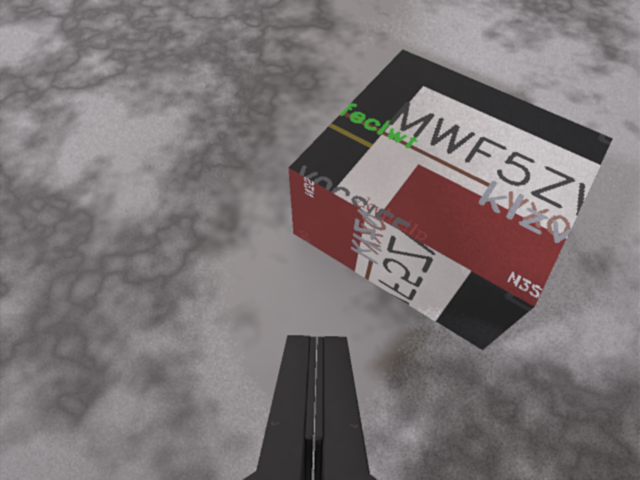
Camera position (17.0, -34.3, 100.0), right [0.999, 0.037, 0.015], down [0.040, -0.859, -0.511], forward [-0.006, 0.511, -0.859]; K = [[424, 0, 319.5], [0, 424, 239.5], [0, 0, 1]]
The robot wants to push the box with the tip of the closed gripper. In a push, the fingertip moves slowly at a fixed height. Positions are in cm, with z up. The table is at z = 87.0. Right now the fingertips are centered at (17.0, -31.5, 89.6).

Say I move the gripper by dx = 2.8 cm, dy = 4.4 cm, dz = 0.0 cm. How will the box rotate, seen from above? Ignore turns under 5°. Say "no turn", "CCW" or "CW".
no turn

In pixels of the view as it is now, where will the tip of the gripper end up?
(418, 215)

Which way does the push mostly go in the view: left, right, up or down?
up

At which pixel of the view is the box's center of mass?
(440, 190)
